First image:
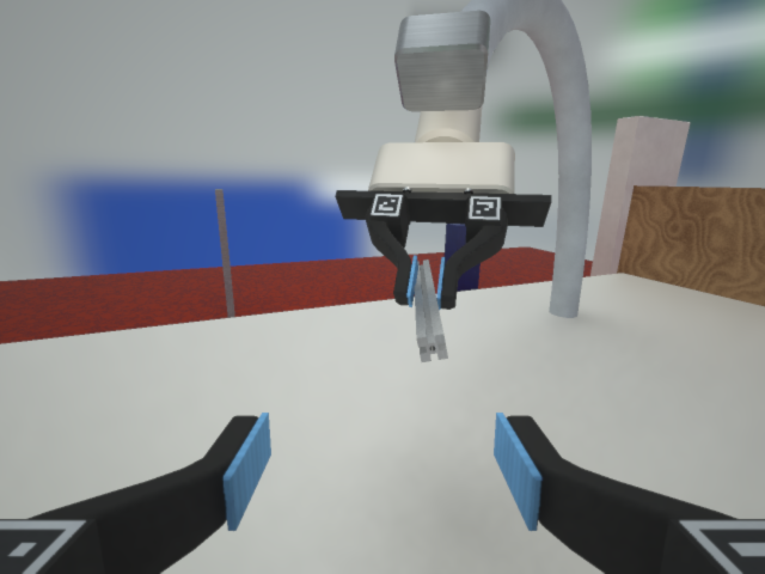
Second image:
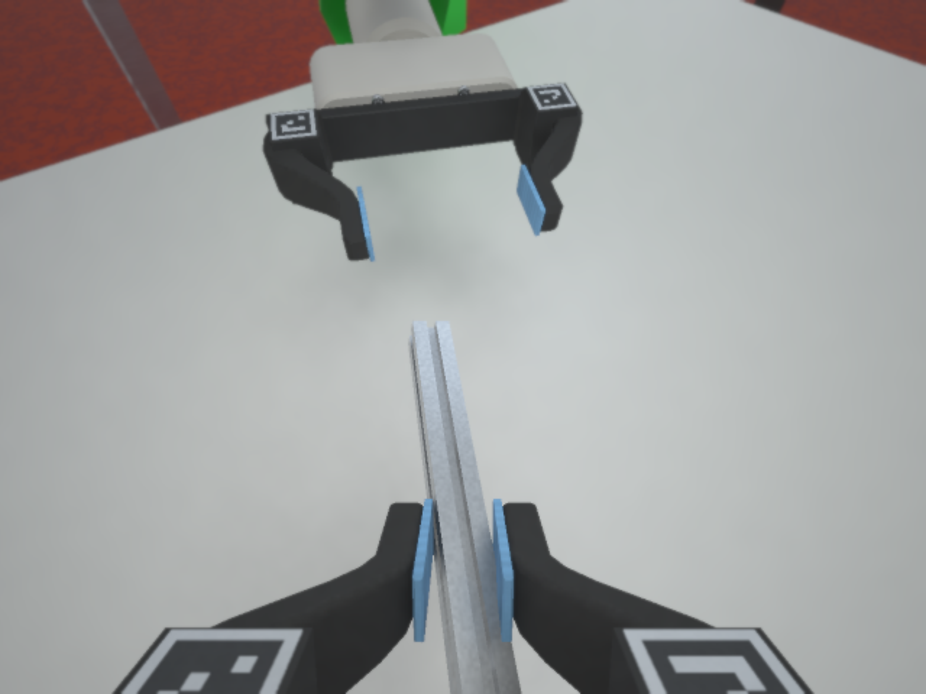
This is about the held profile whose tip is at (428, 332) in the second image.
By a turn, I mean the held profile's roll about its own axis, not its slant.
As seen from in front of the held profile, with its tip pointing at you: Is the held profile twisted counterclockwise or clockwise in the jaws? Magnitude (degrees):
counterclockwise, 13 deg
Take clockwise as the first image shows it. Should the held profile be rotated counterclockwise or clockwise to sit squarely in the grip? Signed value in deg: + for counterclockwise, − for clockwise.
-13
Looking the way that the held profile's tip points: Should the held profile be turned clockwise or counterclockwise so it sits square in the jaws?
counterclockwise
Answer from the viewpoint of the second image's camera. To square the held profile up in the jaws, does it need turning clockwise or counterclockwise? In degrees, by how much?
counterclockwise, 13 deg
